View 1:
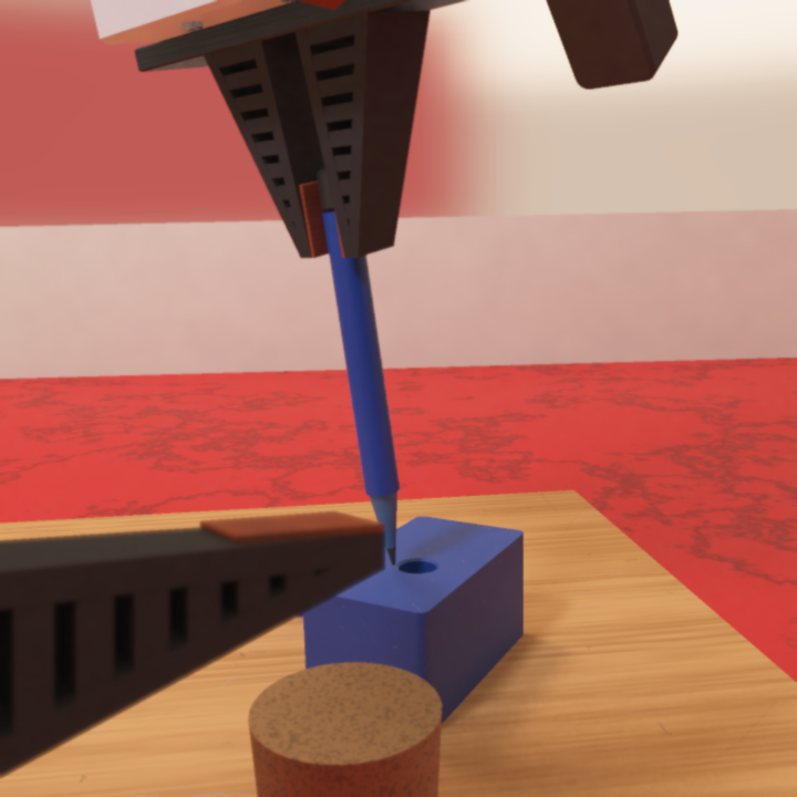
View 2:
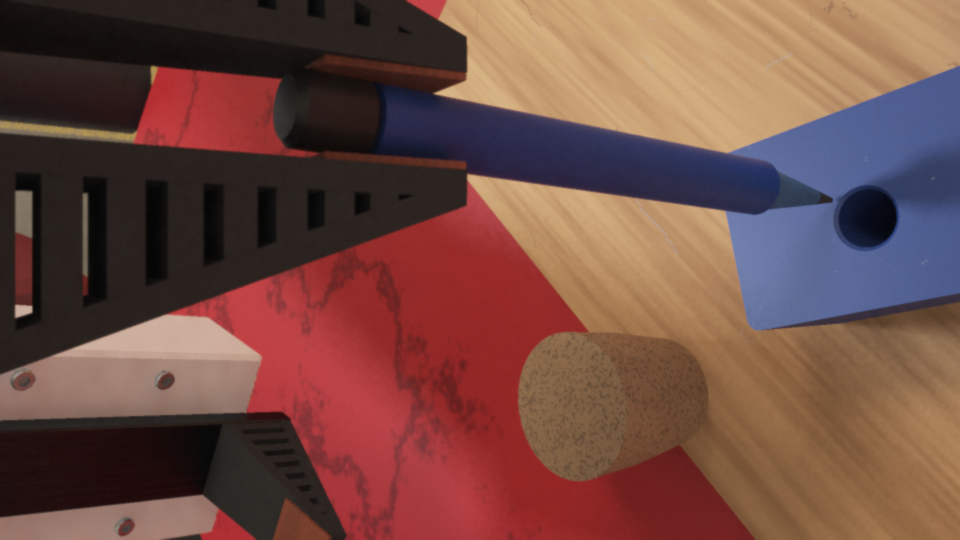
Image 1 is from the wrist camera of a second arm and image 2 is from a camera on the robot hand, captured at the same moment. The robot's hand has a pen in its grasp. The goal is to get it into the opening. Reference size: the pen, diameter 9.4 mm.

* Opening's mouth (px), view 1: (417, 565)
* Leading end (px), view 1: (393, 564)
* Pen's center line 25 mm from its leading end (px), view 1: (380, 478)
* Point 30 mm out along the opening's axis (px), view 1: (415, 459)
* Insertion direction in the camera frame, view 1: [0.02, 0.98, 0.18]
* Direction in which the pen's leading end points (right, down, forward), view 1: [0.14, 0.97, 0.22]
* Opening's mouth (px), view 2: (865, 218)
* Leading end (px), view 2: (830, 200)
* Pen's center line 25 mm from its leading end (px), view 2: (743, 185)
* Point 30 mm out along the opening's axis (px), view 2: (777, 210)
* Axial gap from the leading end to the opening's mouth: 1.2 mm
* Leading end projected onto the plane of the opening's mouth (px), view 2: (833, 200)
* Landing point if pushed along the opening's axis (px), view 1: (393, 568)
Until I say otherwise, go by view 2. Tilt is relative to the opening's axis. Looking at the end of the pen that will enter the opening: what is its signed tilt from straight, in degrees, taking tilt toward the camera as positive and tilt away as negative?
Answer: 7°
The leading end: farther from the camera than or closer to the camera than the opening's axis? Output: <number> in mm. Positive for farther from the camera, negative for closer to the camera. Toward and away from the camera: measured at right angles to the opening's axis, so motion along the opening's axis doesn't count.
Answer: 6.3
